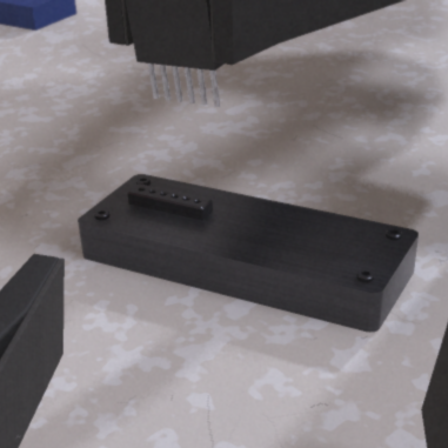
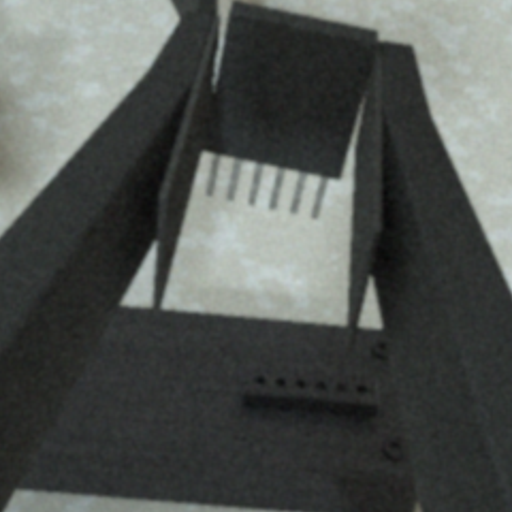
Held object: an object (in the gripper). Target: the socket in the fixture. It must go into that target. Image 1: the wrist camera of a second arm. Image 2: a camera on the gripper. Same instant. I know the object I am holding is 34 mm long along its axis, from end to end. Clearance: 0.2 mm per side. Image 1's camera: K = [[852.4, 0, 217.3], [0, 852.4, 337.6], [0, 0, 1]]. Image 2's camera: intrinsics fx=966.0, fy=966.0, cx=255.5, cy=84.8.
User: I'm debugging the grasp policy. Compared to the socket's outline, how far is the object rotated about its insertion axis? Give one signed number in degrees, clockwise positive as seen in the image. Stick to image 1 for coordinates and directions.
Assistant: 5°
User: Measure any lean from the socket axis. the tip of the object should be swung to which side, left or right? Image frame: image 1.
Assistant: left
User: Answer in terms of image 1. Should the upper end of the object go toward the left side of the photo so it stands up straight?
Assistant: No
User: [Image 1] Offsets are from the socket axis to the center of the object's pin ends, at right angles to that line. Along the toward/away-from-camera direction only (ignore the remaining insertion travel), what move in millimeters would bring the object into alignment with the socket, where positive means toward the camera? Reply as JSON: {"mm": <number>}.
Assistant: {"mm": -14.1}
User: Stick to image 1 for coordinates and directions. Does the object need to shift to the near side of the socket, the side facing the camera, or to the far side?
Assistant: far
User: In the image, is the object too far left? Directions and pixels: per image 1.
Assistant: No
